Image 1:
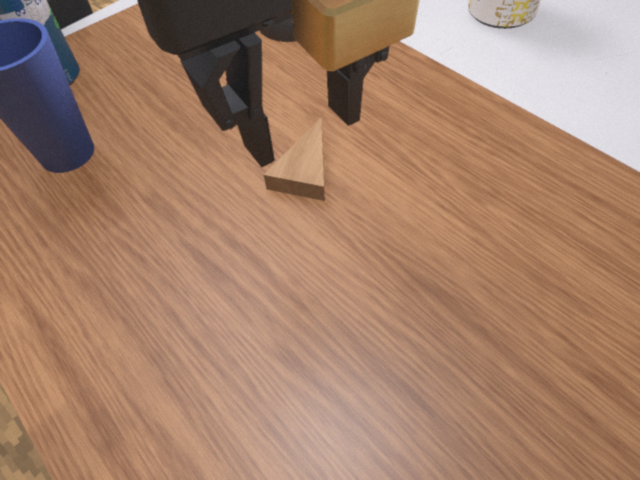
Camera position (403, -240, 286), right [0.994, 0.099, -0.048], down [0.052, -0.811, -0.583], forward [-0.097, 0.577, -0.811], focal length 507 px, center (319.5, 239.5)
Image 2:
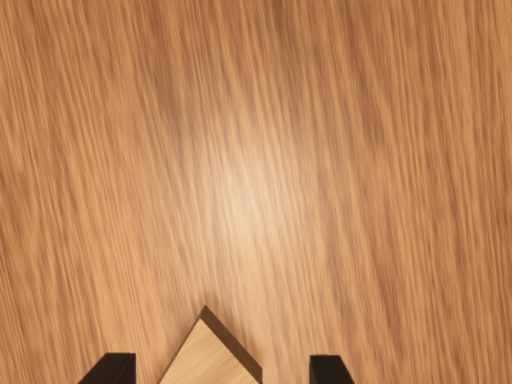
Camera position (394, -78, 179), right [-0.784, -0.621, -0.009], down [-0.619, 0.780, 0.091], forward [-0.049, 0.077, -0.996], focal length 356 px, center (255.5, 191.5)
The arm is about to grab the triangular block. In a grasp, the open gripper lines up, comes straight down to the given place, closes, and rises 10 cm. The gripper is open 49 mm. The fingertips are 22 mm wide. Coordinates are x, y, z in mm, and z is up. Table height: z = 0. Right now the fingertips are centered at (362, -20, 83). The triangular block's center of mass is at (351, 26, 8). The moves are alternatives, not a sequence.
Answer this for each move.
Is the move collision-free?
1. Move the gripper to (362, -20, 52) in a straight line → Yes
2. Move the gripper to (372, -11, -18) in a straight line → No
